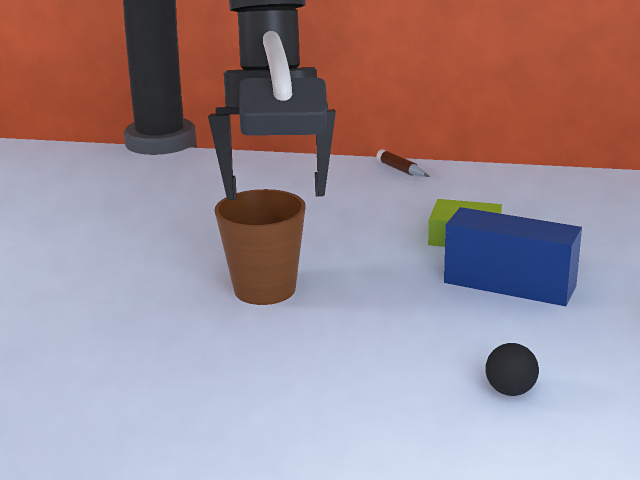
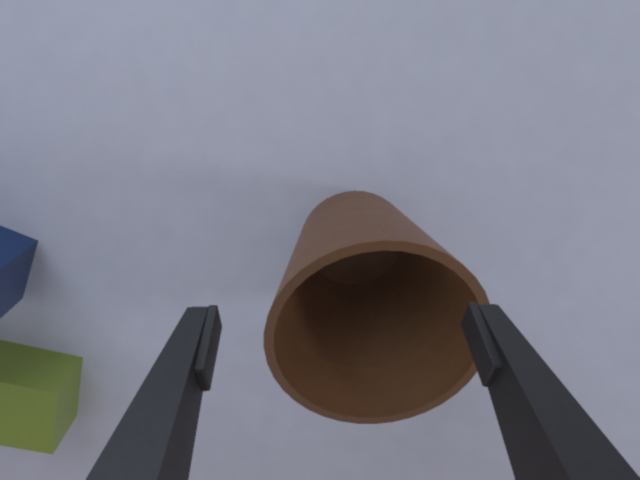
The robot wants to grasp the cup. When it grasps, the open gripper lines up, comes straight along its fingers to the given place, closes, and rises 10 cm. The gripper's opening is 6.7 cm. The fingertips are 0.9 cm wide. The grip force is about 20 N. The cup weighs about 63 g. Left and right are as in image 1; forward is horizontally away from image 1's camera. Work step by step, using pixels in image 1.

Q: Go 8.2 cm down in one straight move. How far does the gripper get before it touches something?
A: Path of the gripper's tip: (276, 197) to (280, 282)
Height above the table: 10.4 cm to 2.2 cm
After 2.1 cm, a finger hits the cup at (230, 221).
Answer: About 2.1 cm
